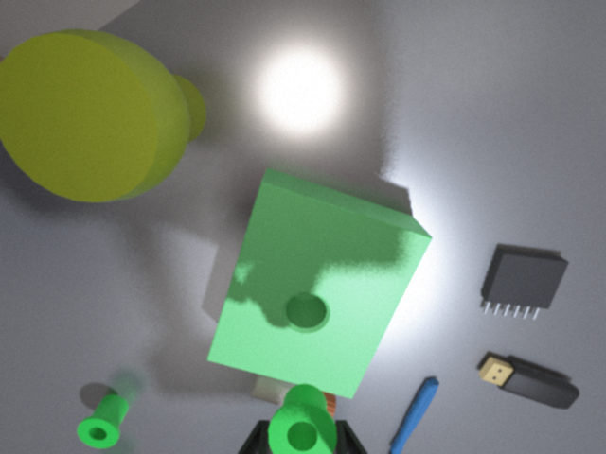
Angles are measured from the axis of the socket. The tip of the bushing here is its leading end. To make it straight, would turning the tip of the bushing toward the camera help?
Yes

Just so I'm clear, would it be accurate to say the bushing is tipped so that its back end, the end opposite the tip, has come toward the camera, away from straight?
Yes

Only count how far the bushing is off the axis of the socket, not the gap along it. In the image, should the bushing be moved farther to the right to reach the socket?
Yes

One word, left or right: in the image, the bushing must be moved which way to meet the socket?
right

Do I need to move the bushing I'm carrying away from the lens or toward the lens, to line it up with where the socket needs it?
I need to move it toward the lens.

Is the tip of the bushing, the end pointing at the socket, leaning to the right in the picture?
Yes

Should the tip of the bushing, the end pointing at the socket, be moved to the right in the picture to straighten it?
No

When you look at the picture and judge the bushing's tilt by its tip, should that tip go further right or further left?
The tip should go further left.
